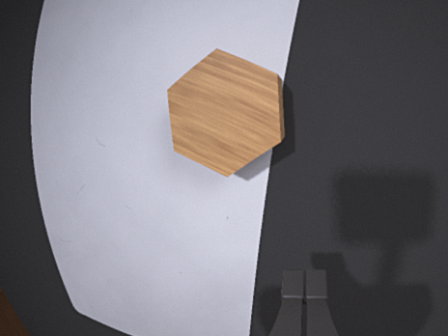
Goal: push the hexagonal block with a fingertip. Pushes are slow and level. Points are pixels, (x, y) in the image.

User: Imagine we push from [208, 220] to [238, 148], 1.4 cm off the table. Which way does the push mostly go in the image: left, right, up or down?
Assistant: up

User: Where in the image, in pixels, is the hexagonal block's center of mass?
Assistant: [227, 112]

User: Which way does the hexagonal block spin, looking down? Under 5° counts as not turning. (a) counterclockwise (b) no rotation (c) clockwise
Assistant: a
